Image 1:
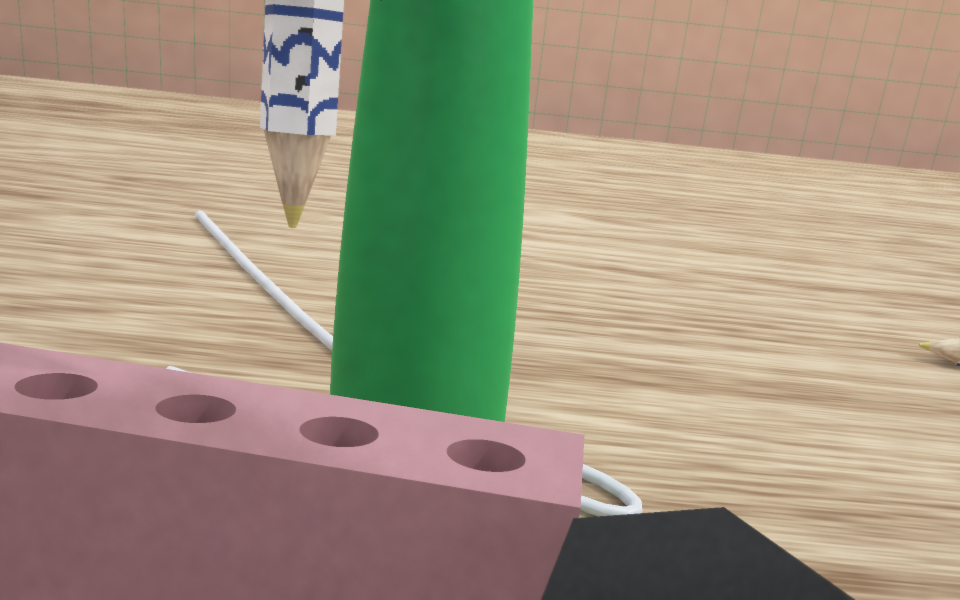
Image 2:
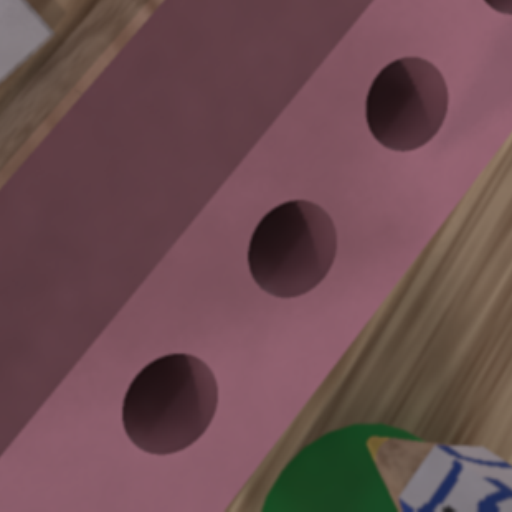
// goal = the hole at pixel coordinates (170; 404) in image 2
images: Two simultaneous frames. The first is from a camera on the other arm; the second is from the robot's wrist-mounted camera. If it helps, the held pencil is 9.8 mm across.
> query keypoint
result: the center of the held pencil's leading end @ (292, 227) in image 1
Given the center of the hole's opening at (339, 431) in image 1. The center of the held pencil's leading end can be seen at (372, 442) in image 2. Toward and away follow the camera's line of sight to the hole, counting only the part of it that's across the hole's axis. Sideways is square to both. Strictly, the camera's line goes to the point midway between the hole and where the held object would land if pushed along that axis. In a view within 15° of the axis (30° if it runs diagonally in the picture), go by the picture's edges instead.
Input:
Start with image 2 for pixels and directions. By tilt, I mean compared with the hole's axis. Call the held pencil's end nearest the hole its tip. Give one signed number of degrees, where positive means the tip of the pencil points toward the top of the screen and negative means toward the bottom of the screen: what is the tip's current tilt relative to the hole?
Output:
-2
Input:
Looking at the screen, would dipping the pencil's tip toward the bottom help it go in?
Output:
No
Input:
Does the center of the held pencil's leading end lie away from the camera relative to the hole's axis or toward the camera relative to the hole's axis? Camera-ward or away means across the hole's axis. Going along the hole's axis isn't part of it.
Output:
away
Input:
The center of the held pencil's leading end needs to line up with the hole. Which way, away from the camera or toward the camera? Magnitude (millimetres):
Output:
toward, 3.3 mm
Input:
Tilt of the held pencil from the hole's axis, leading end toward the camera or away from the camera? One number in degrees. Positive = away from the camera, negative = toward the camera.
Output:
-1
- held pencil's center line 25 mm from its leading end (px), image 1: (303, 25)
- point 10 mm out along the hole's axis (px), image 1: (346, 357)
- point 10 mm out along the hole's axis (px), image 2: (209, 442)
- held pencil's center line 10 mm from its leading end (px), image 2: (434, 487)
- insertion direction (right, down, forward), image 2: [-0.48, -0.07, 0.88]
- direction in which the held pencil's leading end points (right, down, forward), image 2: [-0.51, -0.06, 0.86]
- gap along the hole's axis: 25.0 mm
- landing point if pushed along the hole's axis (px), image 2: (254, 347)
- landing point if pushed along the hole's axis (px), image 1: (278, 410)
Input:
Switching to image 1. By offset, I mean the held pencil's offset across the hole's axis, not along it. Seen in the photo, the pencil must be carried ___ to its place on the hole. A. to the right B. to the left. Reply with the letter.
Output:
A
